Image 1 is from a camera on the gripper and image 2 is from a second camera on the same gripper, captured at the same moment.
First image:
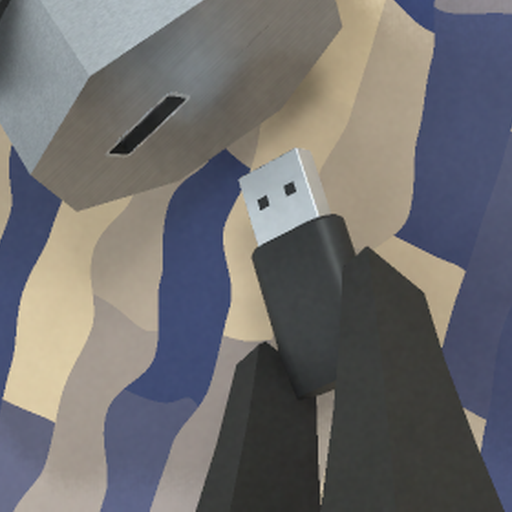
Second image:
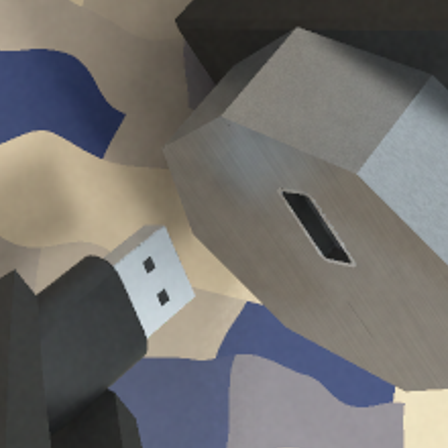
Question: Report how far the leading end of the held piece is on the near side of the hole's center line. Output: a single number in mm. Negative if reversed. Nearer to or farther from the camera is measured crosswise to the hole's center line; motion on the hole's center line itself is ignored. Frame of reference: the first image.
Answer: -22
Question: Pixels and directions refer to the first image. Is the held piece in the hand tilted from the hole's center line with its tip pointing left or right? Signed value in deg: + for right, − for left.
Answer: +17
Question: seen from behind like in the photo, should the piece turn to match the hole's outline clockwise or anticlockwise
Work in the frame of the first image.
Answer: clockwise
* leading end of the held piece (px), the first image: [274, 164]
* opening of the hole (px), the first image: [147, 125]
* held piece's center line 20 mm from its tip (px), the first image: [311, 283]
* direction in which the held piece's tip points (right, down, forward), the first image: [-0.31, -0.84, 0.45]
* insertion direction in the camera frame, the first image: [-0.57, -0.71, 0.42]
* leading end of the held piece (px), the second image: [170, 259]
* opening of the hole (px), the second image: [316, 227]
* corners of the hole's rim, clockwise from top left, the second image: [279, 190], [307, 195], [353, 264], [324, 258]
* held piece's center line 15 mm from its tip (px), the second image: [103, 316]
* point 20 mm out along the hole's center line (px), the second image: [230, 340]
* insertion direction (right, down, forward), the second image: [0.64, -0.62, 0.45]
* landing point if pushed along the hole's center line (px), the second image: [204, 218]
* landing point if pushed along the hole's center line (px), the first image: [245, 123]
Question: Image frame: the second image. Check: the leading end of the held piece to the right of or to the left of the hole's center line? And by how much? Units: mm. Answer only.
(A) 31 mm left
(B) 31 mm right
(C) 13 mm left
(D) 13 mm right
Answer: C
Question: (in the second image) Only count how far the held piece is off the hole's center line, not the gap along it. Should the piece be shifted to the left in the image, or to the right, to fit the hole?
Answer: It should be shifted to the right.
